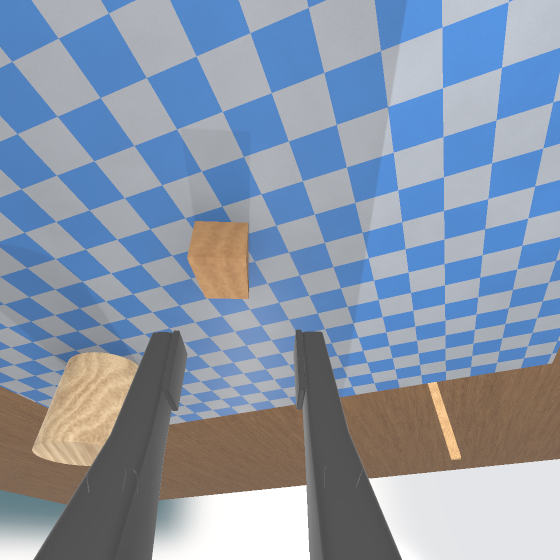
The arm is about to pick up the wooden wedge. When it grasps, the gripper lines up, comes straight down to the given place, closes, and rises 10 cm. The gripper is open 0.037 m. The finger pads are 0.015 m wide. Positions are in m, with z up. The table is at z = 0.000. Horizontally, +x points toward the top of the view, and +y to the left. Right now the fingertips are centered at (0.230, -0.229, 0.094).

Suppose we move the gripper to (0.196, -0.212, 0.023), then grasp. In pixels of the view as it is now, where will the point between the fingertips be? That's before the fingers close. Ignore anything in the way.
(220, 261)

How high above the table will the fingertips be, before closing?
0.023 m

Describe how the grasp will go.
It's held firmly, and lifts cleanly.

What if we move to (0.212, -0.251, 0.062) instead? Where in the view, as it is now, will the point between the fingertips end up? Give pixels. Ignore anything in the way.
(298, 300)

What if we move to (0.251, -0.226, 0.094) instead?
(222, 304)
